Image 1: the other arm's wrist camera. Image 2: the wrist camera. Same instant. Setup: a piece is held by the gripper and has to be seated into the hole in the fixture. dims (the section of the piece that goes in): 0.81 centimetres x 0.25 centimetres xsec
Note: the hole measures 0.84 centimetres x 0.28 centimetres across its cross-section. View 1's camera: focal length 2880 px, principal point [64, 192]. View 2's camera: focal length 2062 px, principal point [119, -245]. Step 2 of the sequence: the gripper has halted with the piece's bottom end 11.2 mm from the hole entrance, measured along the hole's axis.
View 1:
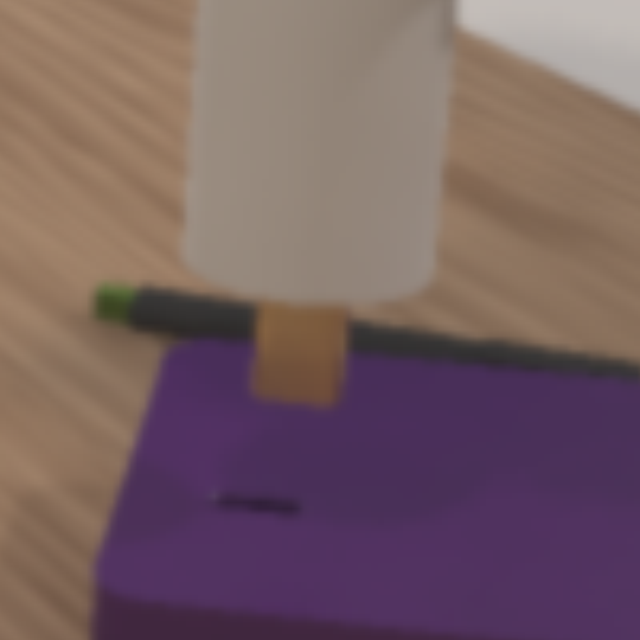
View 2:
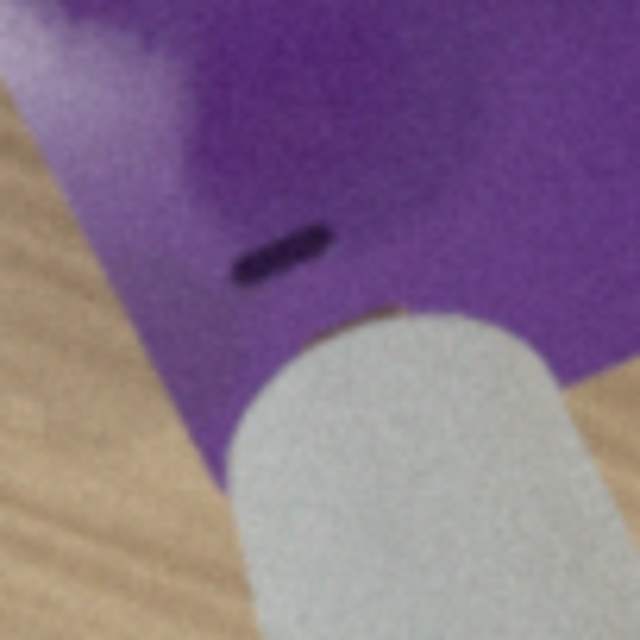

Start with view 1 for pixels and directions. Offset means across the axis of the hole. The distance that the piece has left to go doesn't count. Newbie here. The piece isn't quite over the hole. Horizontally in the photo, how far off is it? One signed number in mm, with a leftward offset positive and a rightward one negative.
-3.1 mm
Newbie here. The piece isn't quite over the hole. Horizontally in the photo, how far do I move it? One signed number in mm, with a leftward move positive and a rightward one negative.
+3.1 mm
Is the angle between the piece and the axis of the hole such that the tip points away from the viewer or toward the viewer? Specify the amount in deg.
0°
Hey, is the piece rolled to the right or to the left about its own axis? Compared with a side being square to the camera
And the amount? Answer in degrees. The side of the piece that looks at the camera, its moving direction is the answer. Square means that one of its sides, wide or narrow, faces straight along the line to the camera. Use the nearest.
Can't tell exactly from this view: probably between 27° left and 6° right. I'd look again from closer, or from another side.
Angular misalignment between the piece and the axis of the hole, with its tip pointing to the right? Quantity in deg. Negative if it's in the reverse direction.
0
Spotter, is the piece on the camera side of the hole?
Yes
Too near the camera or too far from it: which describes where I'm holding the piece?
Too near the camera.
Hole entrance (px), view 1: [255, 503]
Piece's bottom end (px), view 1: [297, 397]
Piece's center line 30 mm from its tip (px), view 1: [320, 80]
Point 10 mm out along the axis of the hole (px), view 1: [262, 403]
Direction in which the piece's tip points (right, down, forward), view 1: [-0.04, 0.94, 0.34]
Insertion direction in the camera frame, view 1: [-0.04, 0.94, 0.34]
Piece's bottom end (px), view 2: [354, 333]
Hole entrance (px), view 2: [283, 256]
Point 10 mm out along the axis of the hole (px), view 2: [306, 333]
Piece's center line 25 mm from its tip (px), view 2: [441, 578]
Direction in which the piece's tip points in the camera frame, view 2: [-0.10, -0.31, 0.94]
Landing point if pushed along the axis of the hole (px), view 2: [324, 247]
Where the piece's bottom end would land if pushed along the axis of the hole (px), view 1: [289, 510]
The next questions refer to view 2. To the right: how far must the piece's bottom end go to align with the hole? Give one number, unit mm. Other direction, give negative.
-3.2
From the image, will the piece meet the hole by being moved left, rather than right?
Yes
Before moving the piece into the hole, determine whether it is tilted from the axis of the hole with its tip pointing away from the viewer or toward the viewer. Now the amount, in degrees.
0°
